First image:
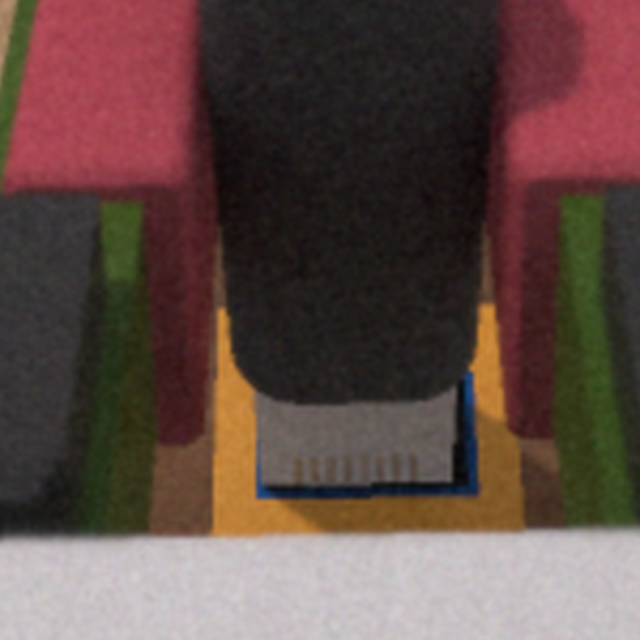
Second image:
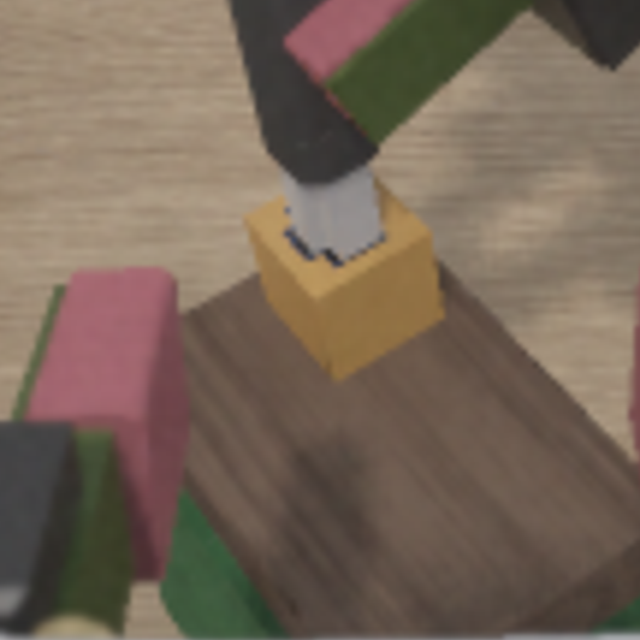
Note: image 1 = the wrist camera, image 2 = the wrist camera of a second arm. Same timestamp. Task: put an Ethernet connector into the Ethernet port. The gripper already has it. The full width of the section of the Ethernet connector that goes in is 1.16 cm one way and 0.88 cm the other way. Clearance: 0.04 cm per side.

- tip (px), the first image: [355, 436]
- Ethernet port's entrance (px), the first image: [366, 434]
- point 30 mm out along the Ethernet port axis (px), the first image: [364, 161]
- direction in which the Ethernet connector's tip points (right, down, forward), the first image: [0.01, 0.64, 0.77]
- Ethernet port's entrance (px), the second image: [335, 224]
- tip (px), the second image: [339, 225]
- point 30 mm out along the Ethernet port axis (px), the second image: [298, 56]
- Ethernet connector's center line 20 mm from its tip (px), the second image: [316, 117]
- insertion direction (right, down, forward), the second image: [0.11, 0.66, 0.74]
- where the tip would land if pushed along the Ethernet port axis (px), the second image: [339, 226]
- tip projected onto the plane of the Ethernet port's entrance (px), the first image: [355, 437]
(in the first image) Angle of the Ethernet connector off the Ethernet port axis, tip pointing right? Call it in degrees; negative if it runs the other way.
0
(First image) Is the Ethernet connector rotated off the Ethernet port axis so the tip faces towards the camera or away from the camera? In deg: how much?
0 degrees
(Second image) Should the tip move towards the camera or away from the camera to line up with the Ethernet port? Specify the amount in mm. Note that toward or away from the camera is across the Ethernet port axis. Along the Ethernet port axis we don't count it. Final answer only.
away, 0.6 mm
